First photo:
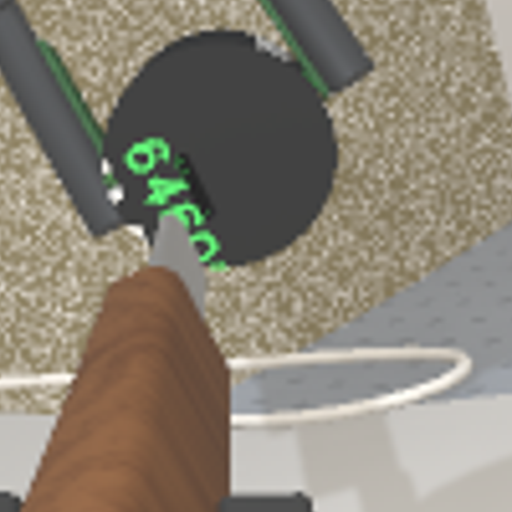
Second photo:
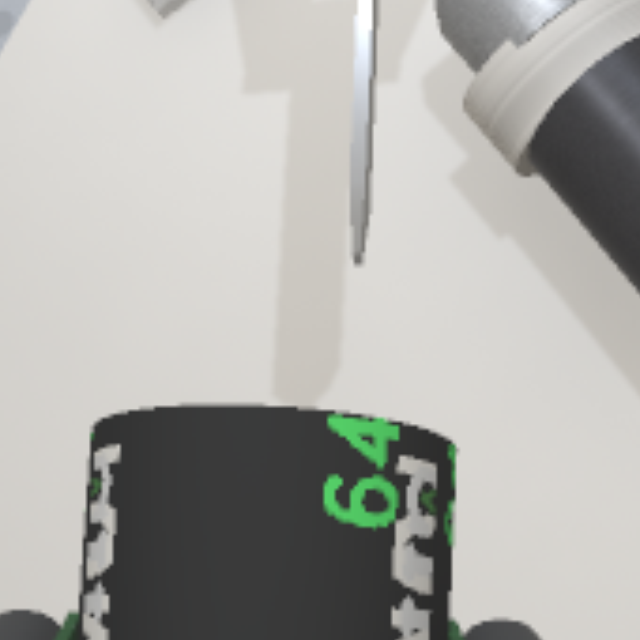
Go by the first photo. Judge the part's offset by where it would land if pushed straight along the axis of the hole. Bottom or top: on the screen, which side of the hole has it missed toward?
bottom
